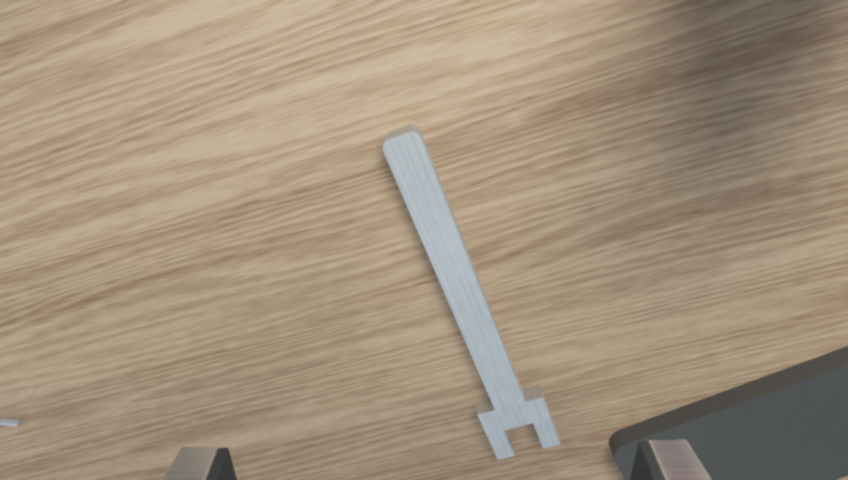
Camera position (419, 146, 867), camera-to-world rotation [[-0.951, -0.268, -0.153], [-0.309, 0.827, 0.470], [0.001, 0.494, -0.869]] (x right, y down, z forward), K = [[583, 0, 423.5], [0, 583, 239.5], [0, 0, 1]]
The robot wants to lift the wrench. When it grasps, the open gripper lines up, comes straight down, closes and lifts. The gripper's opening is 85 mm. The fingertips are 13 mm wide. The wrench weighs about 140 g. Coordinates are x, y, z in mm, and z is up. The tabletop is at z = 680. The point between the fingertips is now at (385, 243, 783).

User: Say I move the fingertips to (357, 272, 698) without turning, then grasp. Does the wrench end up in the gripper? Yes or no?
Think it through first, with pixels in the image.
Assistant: Open fingertips: (363, 342) and (592, 338)
Their height above the table: 18 mm
Way in: clear.
Between the pads: nothing. They close 10 mm short of it.
Answer: No

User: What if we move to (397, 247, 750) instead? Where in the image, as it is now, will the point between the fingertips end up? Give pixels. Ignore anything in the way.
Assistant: (384, 359)
